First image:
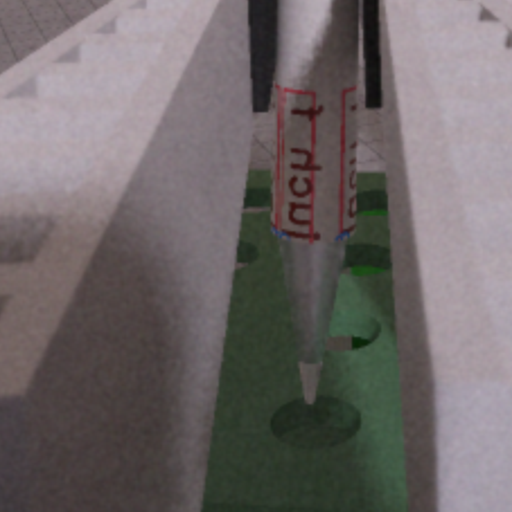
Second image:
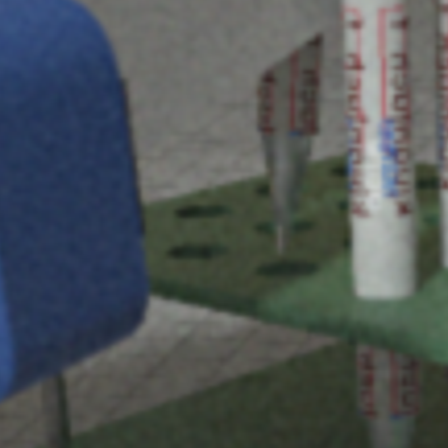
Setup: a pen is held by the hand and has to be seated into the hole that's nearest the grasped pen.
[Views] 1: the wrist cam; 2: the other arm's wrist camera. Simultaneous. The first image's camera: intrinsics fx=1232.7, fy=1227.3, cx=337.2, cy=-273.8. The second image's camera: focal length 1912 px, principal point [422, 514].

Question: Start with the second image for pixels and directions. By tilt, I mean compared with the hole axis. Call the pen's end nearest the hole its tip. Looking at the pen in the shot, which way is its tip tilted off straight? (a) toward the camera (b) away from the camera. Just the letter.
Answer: a

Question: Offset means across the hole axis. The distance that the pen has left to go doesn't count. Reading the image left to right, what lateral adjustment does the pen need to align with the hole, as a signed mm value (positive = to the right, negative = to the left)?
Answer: +0.8 mm

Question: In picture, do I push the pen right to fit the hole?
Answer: Yes

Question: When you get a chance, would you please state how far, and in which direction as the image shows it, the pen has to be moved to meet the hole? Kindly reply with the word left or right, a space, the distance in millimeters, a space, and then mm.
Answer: right 0.8 mm

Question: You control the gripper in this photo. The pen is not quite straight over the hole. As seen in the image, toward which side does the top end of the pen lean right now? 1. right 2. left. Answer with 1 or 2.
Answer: 1

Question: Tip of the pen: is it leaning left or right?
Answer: Left.
